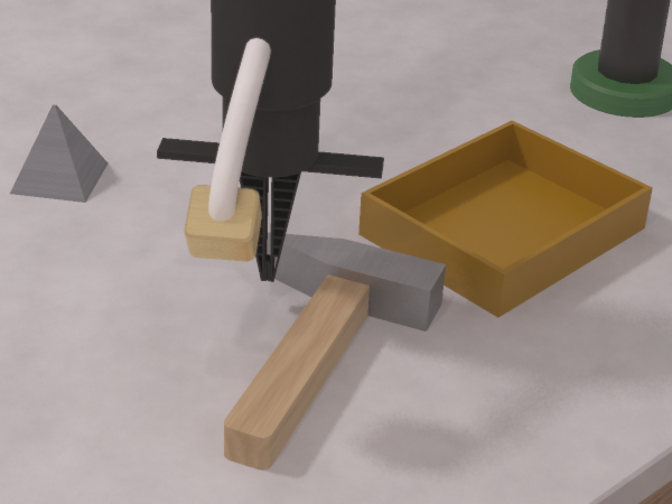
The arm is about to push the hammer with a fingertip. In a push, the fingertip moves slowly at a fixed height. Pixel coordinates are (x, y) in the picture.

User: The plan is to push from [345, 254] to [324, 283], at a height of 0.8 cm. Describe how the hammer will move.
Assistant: It slides, and turns counterclockwise by about 20° (seen from above).
